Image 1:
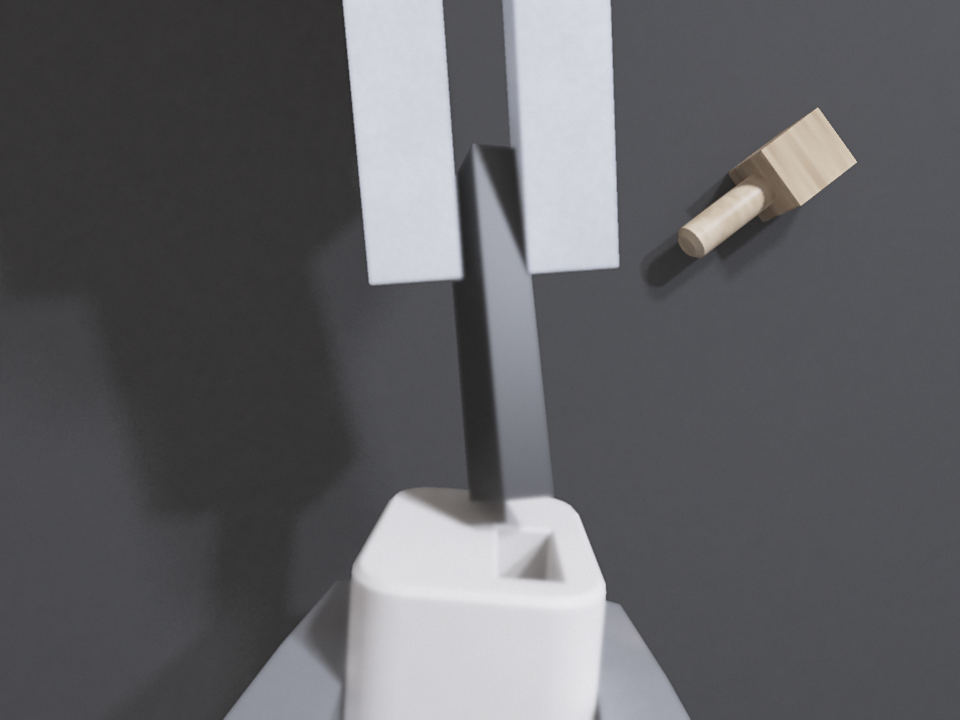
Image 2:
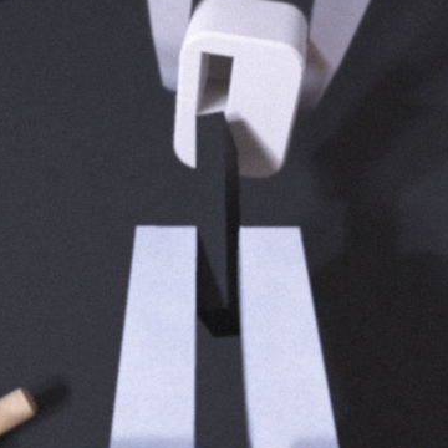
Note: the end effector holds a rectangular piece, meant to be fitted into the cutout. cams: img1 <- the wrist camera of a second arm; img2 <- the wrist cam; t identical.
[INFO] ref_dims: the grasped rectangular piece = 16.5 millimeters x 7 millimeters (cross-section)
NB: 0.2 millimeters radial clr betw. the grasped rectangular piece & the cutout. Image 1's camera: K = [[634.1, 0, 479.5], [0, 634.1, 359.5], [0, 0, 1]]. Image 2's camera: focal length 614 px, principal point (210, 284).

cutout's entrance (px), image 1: (526, 550)
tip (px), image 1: (508, 499)
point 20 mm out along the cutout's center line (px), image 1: (538, 395)
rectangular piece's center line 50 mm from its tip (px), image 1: (479, 179)
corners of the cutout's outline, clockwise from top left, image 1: (497, 525), (549, 529), (561, 581), (497, 576)
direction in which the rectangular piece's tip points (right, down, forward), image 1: [0.08, 0.98, -0.20]
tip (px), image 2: (217, 134)
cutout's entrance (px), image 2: (214, 88)
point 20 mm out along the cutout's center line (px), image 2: (203, 135)
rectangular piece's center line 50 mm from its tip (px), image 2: (220, 319)
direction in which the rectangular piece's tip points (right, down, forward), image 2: [0.00, -0.90, 0.43]
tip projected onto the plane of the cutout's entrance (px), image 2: (219, 127)
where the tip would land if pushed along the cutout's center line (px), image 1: (507, 521)
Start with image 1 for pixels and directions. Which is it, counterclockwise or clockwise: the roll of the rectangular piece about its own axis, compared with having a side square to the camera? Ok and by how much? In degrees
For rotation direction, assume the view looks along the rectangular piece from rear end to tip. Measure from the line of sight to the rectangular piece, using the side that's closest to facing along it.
counterclockwise, 20 degrees
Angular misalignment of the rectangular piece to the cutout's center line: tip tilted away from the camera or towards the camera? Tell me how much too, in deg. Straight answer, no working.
towards, 15 degrees
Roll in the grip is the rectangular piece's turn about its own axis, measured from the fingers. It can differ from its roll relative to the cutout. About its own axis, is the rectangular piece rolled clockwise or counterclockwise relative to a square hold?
counterclockwise
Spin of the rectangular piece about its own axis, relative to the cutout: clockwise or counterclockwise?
counterclockwise
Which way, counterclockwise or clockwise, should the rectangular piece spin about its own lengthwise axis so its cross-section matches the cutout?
clockwise
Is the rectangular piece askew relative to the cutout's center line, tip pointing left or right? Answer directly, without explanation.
right
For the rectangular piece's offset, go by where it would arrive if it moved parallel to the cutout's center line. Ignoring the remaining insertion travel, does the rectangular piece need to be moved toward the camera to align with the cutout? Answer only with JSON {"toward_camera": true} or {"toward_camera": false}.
{"toward_camera": true}
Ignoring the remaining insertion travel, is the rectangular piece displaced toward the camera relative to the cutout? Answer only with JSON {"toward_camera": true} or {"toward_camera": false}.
{"toward_camera": false}
